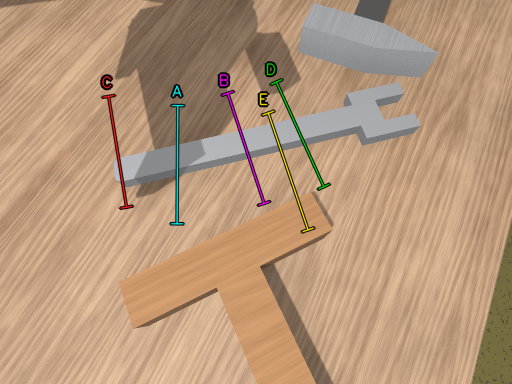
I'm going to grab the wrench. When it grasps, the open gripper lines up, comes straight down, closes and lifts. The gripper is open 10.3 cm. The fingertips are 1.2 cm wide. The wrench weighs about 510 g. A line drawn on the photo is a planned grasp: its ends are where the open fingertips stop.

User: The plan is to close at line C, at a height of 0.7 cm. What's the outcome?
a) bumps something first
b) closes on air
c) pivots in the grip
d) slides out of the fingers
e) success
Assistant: c
